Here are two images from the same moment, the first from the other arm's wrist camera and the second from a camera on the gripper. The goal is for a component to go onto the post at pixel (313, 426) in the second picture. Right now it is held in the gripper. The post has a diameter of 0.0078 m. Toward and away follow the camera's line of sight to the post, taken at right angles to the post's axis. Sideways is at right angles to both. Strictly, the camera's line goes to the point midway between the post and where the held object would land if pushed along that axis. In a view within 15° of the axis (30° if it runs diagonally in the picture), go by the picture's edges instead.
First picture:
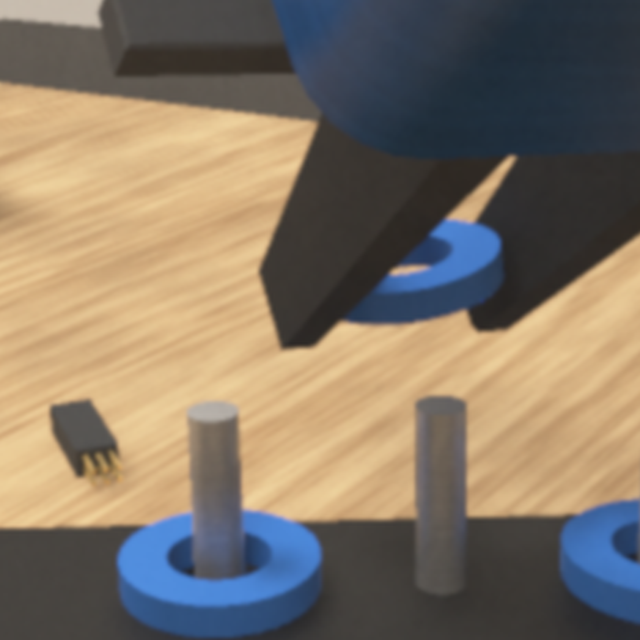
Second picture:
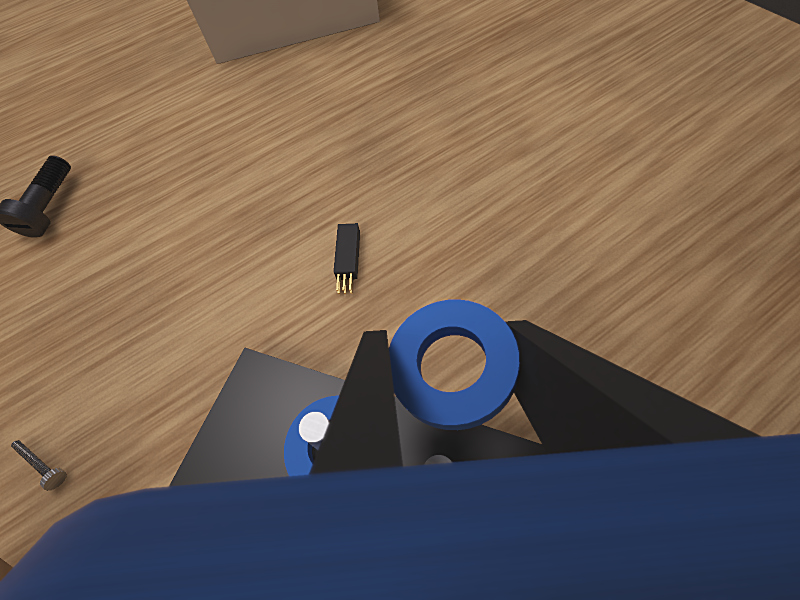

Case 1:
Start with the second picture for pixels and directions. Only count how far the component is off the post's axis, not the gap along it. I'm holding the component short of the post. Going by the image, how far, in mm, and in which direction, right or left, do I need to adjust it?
38.0 mm, left
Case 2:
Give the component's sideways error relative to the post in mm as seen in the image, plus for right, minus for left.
+38.0 mm
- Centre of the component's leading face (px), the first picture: (406, 286)
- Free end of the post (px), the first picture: (212, 411)
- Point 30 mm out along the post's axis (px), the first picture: (204, 217)
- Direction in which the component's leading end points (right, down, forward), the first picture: [0.17, 0.93, 0.33]
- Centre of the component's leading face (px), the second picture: (453, 366)
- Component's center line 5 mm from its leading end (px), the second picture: (451, 358)
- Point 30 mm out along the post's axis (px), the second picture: (275, 391)
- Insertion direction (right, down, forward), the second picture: [0.09, 0.48, 0.87]
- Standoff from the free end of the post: 10.9 mm
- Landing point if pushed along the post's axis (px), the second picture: (453, 380)
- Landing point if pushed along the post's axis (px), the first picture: (407, 350)
